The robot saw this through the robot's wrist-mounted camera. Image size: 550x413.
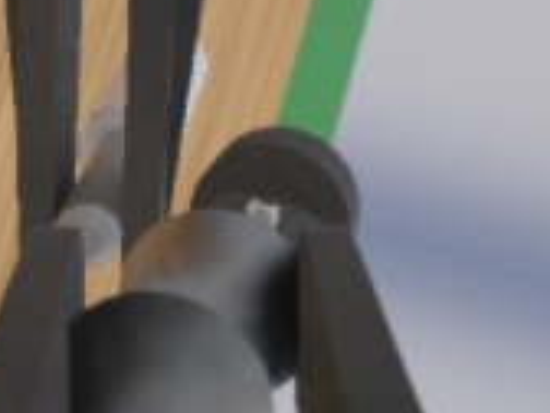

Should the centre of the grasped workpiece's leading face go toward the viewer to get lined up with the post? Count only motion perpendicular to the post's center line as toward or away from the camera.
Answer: no
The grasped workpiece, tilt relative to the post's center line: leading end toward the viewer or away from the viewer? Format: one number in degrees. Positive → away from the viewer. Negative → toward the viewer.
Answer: -3
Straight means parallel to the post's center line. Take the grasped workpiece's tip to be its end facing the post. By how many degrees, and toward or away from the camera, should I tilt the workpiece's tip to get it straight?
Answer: 3 degrees, away from the camera.
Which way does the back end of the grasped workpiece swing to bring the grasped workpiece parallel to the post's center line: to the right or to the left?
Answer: right
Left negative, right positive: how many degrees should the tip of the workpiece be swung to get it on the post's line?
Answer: -9°
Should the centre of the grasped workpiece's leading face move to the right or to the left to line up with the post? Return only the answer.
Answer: left
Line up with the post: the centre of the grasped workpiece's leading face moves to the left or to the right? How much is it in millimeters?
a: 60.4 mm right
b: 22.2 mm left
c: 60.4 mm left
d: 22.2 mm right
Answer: b
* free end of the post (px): (83, 241)
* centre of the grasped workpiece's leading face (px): (281, 202)
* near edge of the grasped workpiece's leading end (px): (302, 129)
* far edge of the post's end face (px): (79, 258)
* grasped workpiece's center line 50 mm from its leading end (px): (181, 364)
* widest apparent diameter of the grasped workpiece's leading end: 159 px
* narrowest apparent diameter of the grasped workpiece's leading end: 148 px
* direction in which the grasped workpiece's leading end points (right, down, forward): [0.22, -0.21, 0.95]
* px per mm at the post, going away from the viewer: 7.6
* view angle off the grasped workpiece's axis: 20 degrees
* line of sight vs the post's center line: 20 degrees
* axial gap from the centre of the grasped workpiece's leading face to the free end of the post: 1.7 mm
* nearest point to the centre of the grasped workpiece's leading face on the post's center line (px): (81, 246)
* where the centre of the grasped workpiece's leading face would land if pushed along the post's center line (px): (282, 198)
